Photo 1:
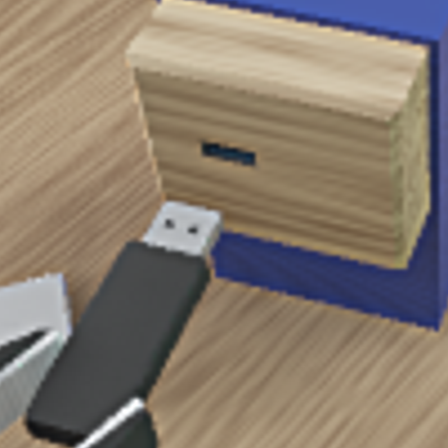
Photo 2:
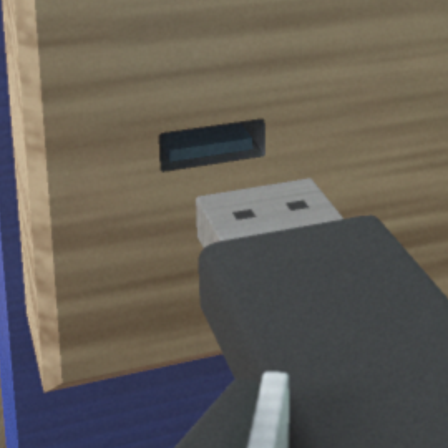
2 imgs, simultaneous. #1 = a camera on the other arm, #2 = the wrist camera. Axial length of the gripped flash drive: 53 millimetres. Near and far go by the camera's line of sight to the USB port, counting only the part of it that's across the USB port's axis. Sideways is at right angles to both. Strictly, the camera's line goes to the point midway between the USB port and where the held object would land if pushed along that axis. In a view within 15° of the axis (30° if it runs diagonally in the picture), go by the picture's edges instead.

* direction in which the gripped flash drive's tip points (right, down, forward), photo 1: [0.28, -0.71, 0.65]
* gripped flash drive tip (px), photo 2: (255, 206)
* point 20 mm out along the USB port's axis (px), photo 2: (263, 219)
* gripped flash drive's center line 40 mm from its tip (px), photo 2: (411, 442)
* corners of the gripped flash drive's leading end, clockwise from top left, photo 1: (165, 199), (221, 212), (224, 226), (169, 214)
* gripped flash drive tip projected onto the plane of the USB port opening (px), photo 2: (213, 145)
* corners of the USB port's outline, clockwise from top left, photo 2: (158, 133), (264, 117), (265, 156), (160, 172)
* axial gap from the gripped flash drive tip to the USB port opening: 17.0 mm
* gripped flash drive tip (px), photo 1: (195, 213)
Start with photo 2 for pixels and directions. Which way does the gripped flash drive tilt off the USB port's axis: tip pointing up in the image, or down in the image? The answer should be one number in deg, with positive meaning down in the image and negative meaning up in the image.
0
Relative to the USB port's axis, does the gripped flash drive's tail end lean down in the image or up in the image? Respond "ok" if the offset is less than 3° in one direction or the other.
ok
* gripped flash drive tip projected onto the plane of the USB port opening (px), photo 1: (228, 154)
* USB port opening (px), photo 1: (228, 154)
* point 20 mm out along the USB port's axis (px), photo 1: (189, 224)
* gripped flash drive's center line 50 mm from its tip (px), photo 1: (76, 422)
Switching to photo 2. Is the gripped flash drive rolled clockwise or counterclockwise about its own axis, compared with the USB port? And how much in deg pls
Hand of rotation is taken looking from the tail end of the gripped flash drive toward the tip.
0°
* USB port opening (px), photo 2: (213, 145)
